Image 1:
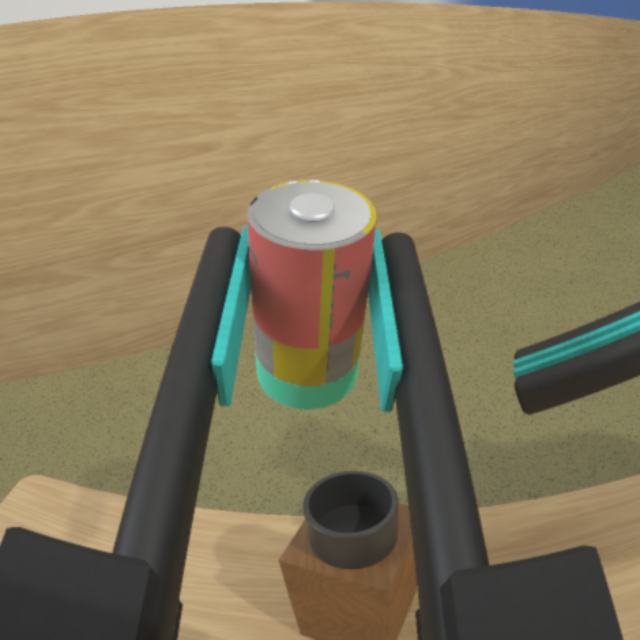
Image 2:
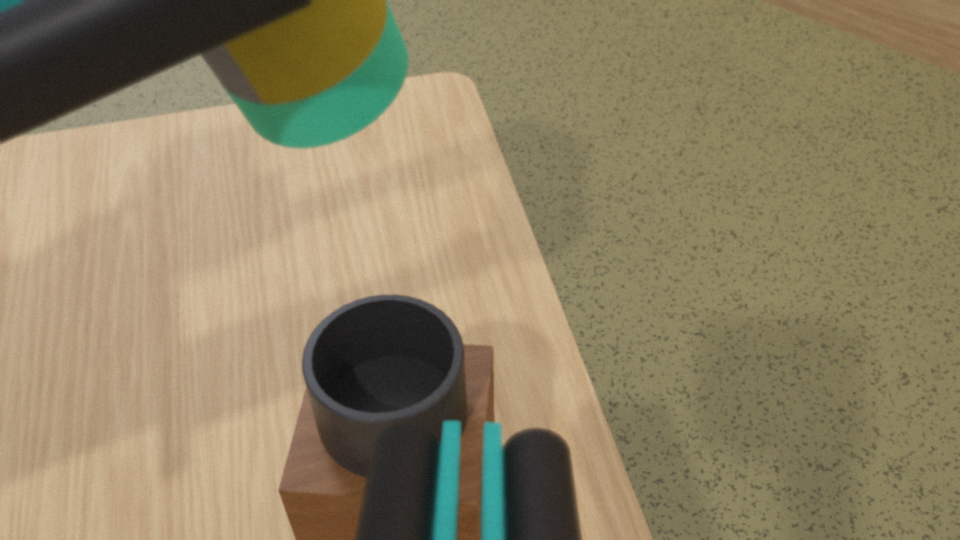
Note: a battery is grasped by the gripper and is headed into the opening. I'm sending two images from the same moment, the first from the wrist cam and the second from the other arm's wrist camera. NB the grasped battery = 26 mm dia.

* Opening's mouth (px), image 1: [350, 501]
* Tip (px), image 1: [307, 370]
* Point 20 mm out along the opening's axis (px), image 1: [346, 461]
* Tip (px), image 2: [325, 80]
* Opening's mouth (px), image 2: [382, 353]
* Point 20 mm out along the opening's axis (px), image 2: [371, 281]
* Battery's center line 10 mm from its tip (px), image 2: [298, 31]
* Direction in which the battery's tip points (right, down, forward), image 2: [0.24, 0.50, 0.83]
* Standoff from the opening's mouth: 56 mm
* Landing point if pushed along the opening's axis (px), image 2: [367, 323]
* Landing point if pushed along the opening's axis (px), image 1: [325, 505]
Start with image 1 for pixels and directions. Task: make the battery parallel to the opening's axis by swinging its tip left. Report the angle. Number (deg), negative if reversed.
-6
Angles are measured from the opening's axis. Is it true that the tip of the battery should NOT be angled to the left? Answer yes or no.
yes
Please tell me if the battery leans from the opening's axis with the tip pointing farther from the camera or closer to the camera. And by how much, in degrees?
Farther, 16 degrees
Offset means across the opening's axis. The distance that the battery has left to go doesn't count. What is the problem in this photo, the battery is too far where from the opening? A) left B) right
A
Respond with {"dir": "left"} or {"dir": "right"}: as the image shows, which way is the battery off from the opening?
{"dir": "left"}
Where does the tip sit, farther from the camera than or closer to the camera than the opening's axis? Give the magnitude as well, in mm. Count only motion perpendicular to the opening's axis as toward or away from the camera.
Closer, 1 mm
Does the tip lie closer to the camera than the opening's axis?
Yes
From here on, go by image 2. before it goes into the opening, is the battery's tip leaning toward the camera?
no
